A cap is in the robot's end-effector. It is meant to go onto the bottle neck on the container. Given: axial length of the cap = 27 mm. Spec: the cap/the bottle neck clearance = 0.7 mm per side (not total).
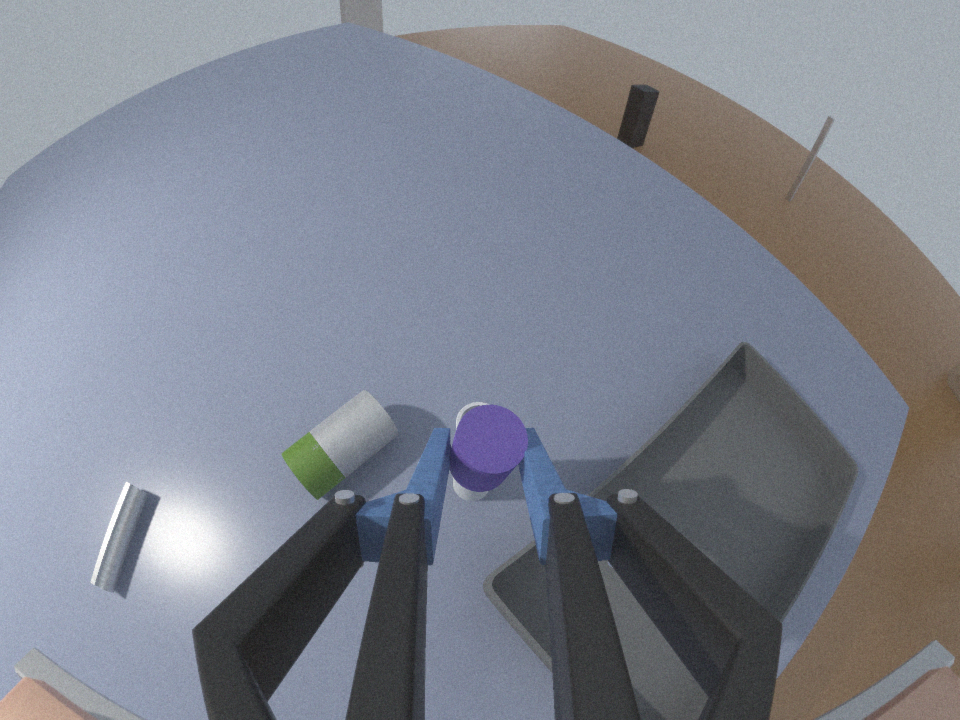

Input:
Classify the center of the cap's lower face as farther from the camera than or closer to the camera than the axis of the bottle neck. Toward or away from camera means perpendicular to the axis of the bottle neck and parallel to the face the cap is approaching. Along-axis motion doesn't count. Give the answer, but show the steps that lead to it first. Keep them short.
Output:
Lower end at x=479, y=462, bottle neck at x=479, y=422
Gap along the axis ≈ 4.1 mm
Pushed straight on, it lands at x=478, y=465
Its miss has a component of 43.3 px closer to the camera
Scale that way ≈ 2.41 px/mm
Offset = 43.3 / 2.41 = 18.0 mm
=> closer
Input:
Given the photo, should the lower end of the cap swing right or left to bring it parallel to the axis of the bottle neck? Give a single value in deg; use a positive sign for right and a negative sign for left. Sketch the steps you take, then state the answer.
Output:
Lower end at x=479, y=462
20 mm back along its center line: x=488, y=445
If it were straight, that would be at x=482, y=441
The difference has a component of 6.4 px right
At about 3.12 px/mm, that's 6.4 / 3.12 = 2.1 mm
Its tail end leans asin(2.1 / 20) = 6° that way, so its lower end points left
=> +6
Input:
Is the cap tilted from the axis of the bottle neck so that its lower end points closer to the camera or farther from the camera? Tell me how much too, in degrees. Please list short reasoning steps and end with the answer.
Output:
If it were straight, the cap would be seen about 20° from end-on
It's seen about 18° from end-on
Its tail end leans 20 - 18 = 2° closer to the camera, so its lower end points farther from the camera
=> farther, 2°
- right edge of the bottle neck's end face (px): x=502, y=425
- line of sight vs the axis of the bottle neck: 25°
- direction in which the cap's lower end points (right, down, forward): [-0.15, 0.50, 0.85]
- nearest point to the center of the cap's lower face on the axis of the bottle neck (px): x=480, y=417
